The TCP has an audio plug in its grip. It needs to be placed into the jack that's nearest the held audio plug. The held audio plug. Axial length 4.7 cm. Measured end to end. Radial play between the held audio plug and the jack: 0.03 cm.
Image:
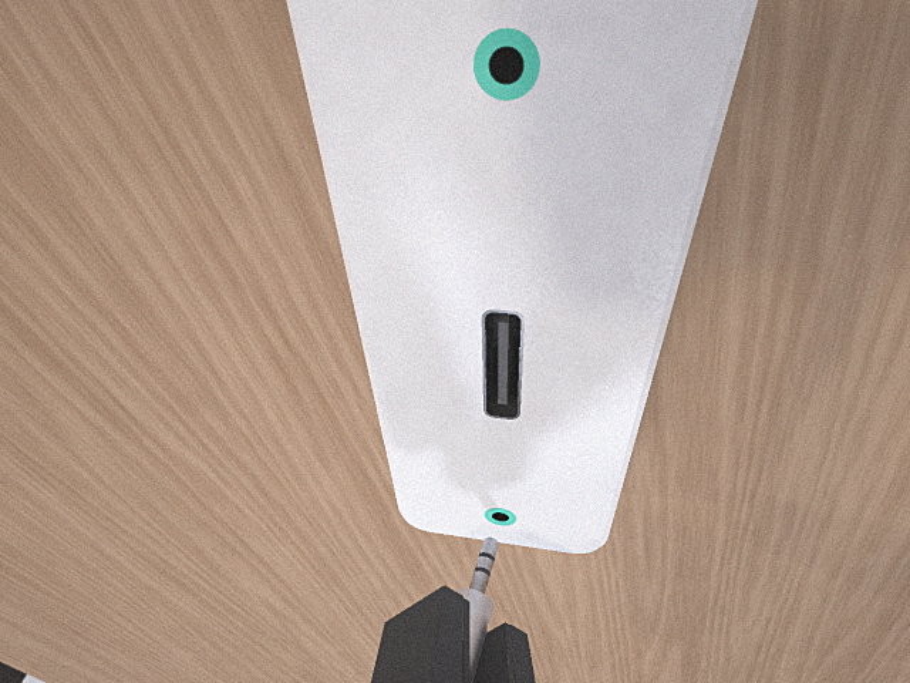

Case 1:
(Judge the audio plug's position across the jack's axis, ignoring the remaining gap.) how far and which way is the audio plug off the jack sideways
1 mm left
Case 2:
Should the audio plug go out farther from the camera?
No
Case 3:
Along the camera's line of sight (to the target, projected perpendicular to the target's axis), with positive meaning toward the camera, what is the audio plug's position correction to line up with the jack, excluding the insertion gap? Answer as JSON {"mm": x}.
{"mm": 1}
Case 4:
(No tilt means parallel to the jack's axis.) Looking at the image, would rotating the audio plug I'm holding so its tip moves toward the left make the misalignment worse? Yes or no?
No
